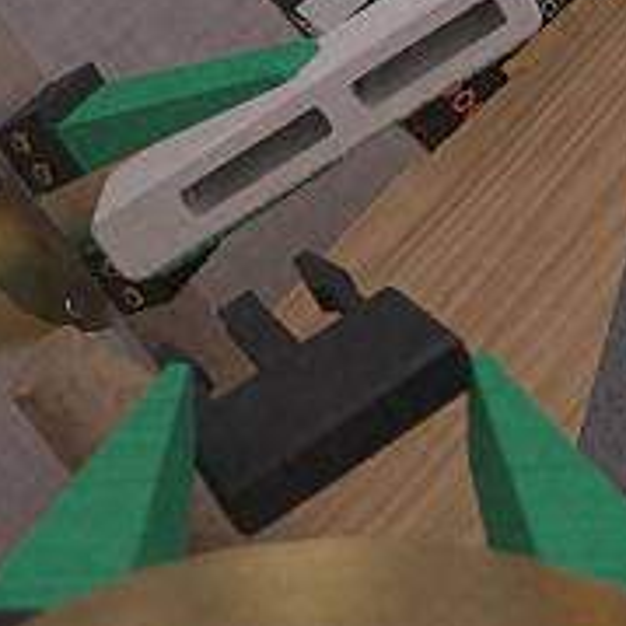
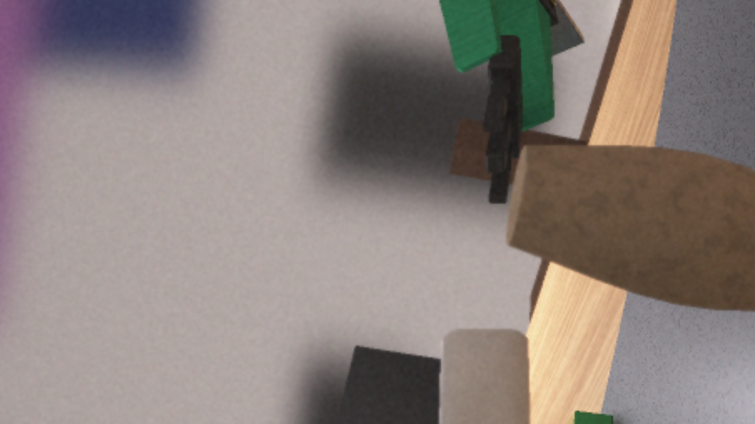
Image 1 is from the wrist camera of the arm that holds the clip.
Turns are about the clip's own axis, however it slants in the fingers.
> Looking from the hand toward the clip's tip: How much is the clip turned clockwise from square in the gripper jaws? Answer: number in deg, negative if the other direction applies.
-26.7

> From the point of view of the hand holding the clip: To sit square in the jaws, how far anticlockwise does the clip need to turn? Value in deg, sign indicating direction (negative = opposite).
-26.7
